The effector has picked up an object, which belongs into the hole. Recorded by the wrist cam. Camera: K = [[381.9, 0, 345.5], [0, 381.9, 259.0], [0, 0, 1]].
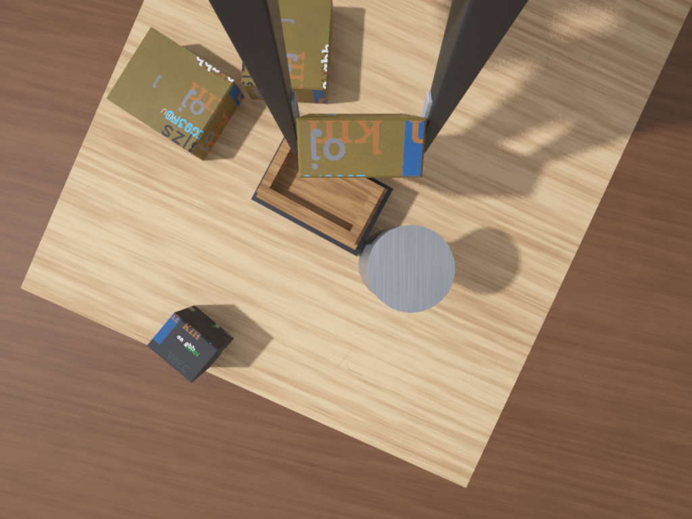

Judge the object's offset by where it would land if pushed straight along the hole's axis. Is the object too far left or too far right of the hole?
right
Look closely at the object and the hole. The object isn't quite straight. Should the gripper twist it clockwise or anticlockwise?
clockwise
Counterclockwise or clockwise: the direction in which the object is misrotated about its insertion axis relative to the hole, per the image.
counterclockwise
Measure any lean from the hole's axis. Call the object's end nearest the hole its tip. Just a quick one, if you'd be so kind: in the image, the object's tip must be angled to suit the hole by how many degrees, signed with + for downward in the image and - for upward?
+21°
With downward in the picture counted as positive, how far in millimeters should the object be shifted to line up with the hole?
+24.3 mm
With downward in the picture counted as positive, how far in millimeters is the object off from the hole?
-24.3 mm
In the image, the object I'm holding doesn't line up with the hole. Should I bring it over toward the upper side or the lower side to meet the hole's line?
lower
